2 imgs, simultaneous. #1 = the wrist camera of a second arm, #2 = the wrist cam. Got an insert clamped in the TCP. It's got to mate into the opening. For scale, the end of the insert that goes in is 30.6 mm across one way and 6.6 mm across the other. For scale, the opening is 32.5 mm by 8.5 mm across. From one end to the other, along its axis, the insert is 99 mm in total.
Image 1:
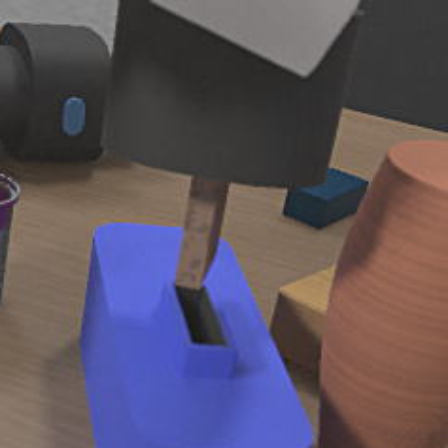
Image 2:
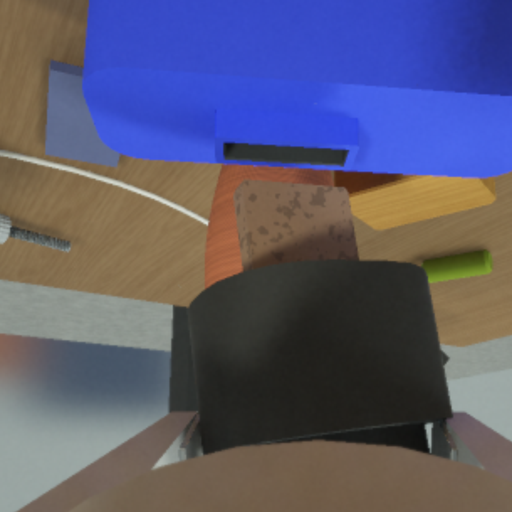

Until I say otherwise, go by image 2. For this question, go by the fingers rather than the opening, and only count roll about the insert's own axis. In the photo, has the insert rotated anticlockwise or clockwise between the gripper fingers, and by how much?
It has rotated 27° clockwise between the fingers.

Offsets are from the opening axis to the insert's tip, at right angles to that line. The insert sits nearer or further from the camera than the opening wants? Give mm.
Nearer, 3 mm.

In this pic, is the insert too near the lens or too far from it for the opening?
Too near

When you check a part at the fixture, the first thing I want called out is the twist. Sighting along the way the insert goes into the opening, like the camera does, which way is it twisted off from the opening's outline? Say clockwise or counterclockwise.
clockwise

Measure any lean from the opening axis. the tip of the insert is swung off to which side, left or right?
left

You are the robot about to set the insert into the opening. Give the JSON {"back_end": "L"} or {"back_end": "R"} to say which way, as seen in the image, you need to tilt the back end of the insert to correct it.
{"back_end": "L"}

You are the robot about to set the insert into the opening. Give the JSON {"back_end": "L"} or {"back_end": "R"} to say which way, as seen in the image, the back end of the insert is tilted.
{"back_end": "R"}

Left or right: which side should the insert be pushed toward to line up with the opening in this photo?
left

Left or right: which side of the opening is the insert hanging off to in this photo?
right
